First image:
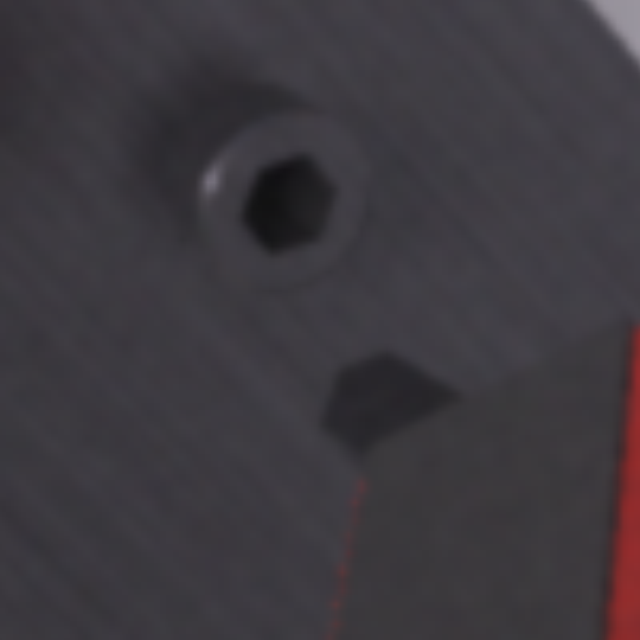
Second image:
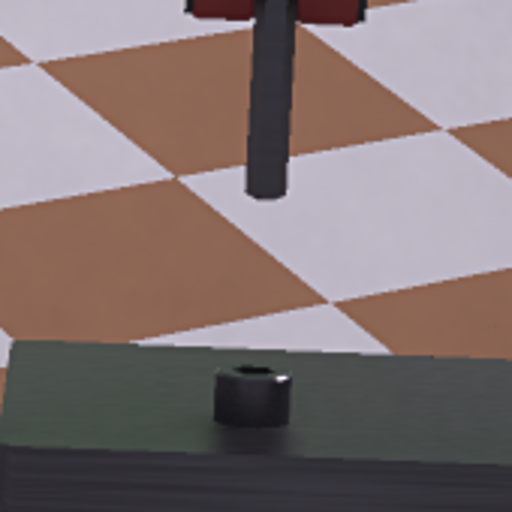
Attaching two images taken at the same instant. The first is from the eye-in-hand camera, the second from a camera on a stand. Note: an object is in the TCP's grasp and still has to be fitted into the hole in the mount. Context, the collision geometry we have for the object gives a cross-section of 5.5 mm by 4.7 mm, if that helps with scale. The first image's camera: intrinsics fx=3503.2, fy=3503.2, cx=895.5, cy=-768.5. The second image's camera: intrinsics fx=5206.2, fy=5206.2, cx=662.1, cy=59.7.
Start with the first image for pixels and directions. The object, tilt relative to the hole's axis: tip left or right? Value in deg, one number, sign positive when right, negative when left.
-3
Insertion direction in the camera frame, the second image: [-0.06, 0.99, 0.14]
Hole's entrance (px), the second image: [253, 370]
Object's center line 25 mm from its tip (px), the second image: [275, 9]
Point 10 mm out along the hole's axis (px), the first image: [357, 257]
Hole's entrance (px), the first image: [289, 204]
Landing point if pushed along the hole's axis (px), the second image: [256, 362]
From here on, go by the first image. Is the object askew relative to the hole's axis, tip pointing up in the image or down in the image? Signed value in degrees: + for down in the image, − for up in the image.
3
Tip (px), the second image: [265, 196]
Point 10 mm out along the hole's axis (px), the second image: [257, 295]
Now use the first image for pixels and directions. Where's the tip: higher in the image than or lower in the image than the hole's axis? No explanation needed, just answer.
Lower
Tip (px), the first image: [368, 404]
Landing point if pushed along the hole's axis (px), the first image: [213, 269]
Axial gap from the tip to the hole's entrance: 22.2 mm
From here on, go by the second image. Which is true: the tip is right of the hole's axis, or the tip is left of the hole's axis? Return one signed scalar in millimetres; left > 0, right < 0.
-0.3
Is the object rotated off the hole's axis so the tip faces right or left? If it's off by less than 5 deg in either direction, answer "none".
none
